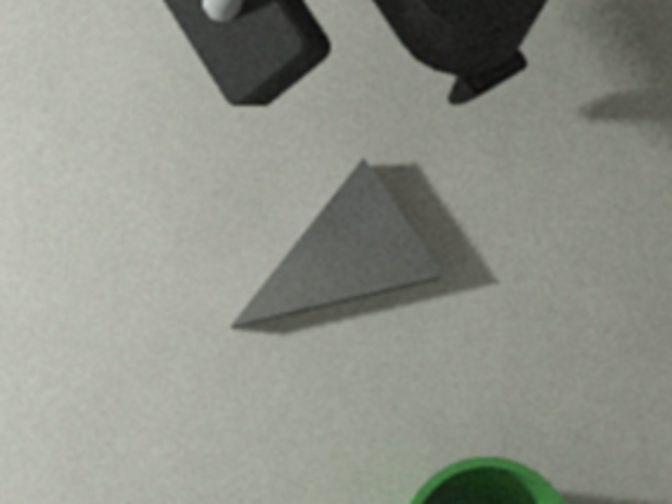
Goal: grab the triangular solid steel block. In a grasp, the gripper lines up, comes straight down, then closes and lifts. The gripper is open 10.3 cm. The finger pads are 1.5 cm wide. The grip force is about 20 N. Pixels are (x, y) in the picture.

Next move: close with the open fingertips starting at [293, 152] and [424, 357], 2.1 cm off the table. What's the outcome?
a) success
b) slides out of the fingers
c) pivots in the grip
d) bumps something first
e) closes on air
e
